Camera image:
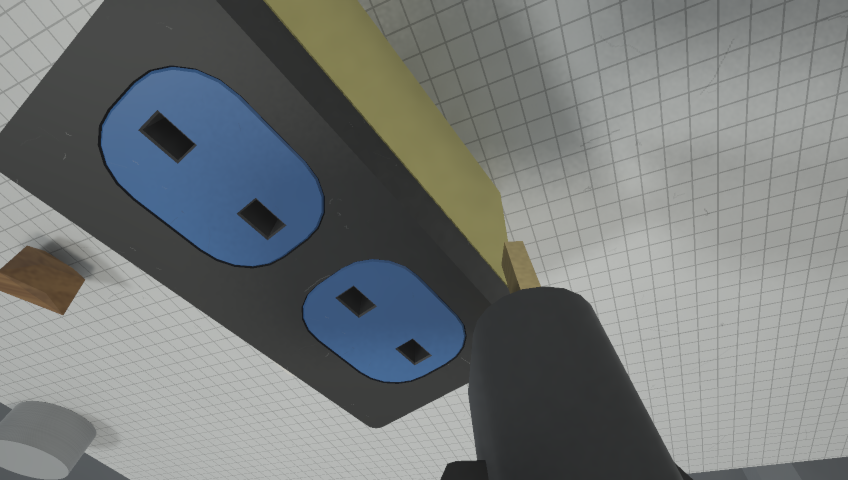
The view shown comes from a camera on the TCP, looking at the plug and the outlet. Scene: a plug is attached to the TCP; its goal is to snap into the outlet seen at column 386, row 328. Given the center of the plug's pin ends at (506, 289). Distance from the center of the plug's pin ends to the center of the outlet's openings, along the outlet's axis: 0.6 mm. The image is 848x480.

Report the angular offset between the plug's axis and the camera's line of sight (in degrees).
43°

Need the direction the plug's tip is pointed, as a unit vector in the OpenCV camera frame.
[-0.04, -0.57, 0.82]

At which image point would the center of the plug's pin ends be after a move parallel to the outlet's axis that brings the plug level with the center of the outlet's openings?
(505, 288)

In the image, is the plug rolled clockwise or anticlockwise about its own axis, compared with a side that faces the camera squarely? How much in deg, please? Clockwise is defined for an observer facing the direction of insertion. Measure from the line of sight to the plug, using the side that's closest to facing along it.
Clockwise, 18°

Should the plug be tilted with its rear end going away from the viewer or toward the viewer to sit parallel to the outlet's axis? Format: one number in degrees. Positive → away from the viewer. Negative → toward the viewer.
-2

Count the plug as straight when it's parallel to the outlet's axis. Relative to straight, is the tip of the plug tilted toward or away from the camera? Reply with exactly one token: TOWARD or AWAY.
TOWARD

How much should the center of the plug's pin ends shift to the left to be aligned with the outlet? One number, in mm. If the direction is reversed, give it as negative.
29.8

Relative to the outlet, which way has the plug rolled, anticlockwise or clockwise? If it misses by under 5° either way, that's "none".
Clockwise

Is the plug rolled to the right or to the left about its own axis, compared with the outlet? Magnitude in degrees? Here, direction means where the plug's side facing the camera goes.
Right, 37°

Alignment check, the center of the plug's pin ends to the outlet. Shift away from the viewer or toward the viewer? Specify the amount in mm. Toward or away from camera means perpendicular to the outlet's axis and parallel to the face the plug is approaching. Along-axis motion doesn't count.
Away, 9.3 mm

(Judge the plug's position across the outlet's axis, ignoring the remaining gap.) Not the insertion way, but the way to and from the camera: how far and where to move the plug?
9.3 mm farther from the camera
